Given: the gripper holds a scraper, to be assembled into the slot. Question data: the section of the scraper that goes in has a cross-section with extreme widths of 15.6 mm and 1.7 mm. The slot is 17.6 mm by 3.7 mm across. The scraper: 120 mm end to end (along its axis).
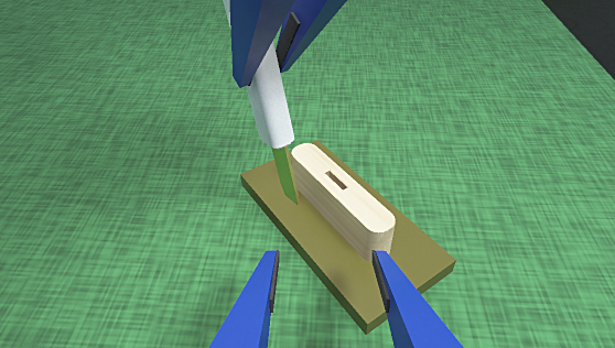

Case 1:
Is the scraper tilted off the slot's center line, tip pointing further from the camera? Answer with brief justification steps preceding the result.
Tip at (292, 200)
50 mm back along its center line: (273, 121)
If it were straight, that would be at (289, 127)
The difference has a component of 7.8 px further from the camera
At about 1.25 px/mm, that's 7.8 / 1.25 = 6.2 mm
Its top leans asin(6.2 / 50) = 7° that way, so its tip points nearer to the camera
So: No
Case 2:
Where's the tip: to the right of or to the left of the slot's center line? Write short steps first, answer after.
Tip at (292, 200), slot at (336, 179)
Gap along the axis ≈ 1.5 mm
Pushed straight in, it lands at (292, 201)
Its miss has a component of 43.7 px to the left
Scale that way ≈ 1.76 px/mm
Offset = 43.7 / 1.76 = 24.8 mm
So: Left
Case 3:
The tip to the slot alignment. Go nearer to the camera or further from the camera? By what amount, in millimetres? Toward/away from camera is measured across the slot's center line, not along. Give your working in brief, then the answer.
Tip at (292, 200), slot at (336, 179)
Gap along the axis ≈ 1.5 mm
Pushed straight in, it lands at (292, 201)
Its miss has a component of 23.2 px nearer to the camera
Scale that way ≈ 1.26 px/mm
Offset = 23.2 / 1.26 = 18.4 mm
So: 18.4 mm further
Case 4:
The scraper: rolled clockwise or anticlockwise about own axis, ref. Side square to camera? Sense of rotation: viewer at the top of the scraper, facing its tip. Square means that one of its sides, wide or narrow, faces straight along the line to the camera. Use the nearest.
Anticlockwise
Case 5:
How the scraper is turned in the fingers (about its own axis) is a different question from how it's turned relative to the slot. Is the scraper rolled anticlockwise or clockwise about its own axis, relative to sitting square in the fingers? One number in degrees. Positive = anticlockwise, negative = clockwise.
0
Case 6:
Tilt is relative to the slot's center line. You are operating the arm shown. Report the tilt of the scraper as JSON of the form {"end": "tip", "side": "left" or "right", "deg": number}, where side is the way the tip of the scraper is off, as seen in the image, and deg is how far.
{"end": "tip", "side": "right", "deg": 9}
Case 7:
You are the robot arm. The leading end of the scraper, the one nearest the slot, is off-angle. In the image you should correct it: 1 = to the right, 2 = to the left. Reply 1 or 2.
2
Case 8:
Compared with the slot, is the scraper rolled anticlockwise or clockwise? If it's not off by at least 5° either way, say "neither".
neither
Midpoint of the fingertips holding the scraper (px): (260, 75)
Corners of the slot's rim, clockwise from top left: (324, 171), (329, 169), (348, 186), (342, 189)
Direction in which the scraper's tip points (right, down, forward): [0.17, 0.84, 0.52]
